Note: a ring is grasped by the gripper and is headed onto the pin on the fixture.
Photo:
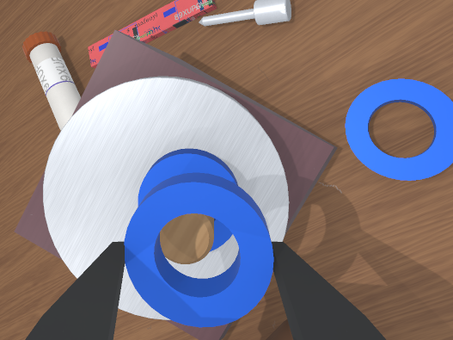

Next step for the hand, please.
Tilt the ring's rear end 2 deg right, pivoting on its leading end. Shift the ring 6.3 mm left and 5.4 mm away from the camera. Then slide it straight on.
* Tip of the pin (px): (183, 237)
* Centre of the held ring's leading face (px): (198, 240)
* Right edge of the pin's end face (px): (208, 241)
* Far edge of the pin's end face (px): (180, 262)
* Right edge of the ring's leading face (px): (269, 253)
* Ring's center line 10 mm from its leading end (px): (196, 254)
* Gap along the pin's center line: 10.5 mm
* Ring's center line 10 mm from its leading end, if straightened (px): (197, 254)
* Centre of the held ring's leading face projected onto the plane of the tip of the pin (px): (200, 227)
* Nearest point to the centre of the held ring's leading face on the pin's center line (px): (181, 250)
